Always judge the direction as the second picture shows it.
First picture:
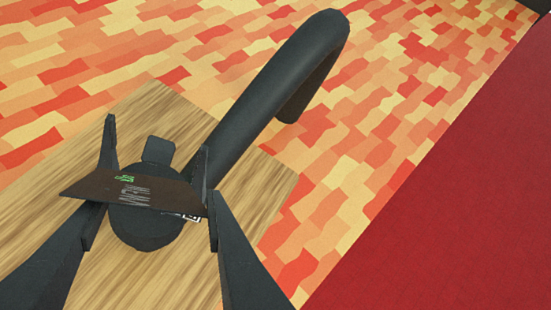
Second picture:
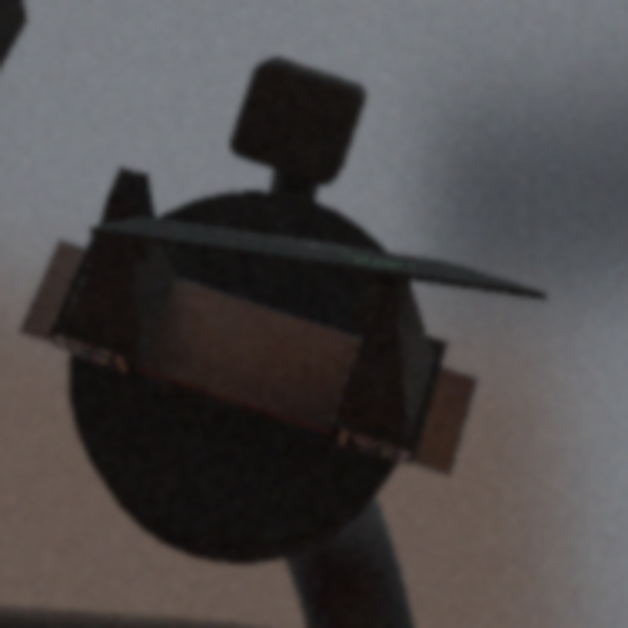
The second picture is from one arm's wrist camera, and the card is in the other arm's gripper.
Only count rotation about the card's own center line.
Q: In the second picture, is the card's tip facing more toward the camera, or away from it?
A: toward
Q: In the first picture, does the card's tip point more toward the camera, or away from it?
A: away
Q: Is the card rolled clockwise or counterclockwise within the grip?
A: counterclockwise
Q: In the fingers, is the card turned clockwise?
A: no
